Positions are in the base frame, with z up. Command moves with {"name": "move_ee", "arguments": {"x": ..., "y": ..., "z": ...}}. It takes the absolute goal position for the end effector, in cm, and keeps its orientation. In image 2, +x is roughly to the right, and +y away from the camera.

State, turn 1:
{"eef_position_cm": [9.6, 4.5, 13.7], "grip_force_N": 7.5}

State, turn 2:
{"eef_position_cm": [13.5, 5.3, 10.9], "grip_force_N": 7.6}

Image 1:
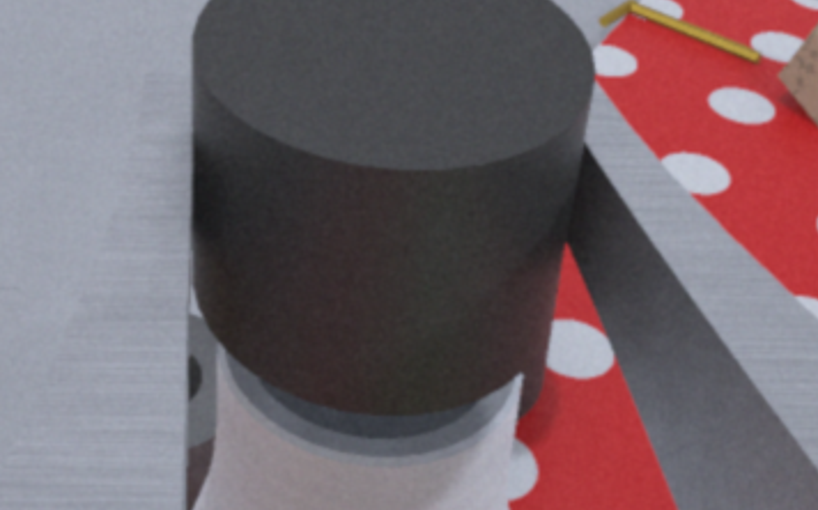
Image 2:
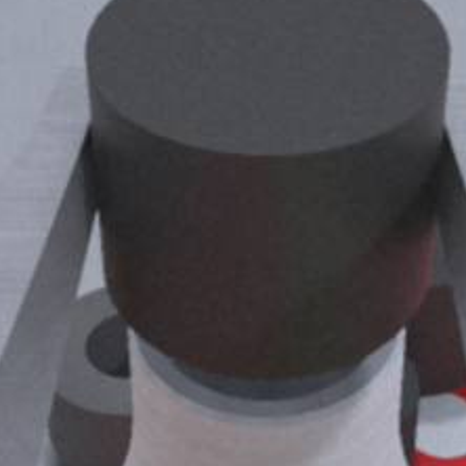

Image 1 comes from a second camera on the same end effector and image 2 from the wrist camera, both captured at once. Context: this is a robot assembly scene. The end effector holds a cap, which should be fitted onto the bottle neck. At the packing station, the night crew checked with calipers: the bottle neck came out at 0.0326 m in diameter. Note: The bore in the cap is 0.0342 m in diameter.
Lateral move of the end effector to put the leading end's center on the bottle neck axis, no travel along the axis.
{"name": "move_ee", "arguments": {"x": 13.5, "y": 5.1, "z": 10.9}}
